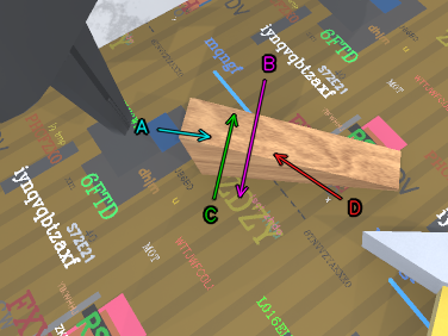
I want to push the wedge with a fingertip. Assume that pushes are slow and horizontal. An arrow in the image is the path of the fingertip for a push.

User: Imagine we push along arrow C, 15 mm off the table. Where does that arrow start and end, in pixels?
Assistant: From (214, 198) to (234, 115)

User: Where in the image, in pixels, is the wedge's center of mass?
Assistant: (270, 149)

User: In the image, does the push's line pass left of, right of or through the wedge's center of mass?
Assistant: Left of it

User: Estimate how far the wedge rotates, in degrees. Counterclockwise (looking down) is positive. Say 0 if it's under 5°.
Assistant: -37
